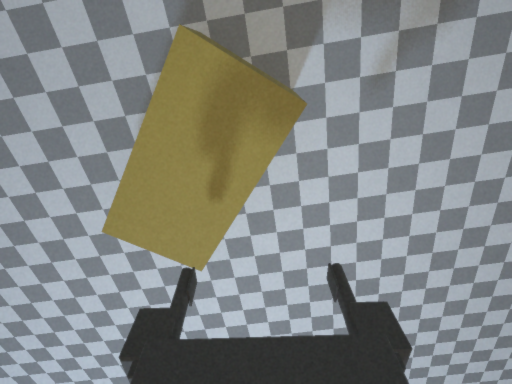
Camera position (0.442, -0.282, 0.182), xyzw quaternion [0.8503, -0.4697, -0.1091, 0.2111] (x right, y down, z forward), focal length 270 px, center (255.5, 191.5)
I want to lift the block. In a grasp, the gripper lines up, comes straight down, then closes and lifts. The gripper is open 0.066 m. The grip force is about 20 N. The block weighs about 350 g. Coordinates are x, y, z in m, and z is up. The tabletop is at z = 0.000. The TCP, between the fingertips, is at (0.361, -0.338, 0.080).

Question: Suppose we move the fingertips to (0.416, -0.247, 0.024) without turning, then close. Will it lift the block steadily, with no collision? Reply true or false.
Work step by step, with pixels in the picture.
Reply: Open fingertips: (106, 60) and (233, 56)
Their height above the table: 0.024 m
Way in: a finger hits the block at (229, 55).
Answer: false
